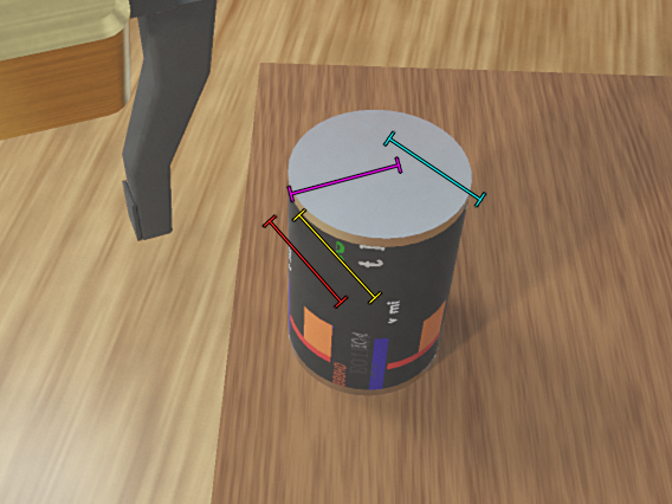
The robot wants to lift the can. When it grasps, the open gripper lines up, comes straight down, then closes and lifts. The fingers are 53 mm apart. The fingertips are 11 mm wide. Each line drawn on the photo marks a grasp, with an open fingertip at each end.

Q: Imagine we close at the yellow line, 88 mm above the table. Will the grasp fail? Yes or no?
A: Yes
